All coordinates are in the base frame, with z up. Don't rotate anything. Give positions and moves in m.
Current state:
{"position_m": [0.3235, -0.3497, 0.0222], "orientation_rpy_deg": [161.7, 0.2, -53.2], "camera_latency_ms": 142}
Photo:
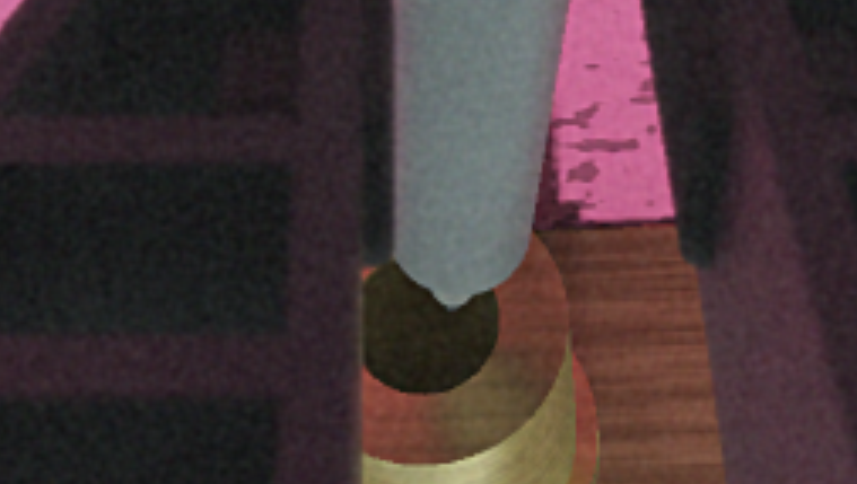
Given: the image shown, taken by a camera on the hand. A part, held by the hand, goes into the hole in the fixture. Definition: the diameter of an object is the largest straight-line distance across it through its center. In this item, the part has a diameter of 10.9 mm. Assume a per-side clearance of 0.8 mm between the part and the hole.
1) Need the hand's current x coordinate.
0.3235 m

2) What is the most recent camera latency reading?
142 ms
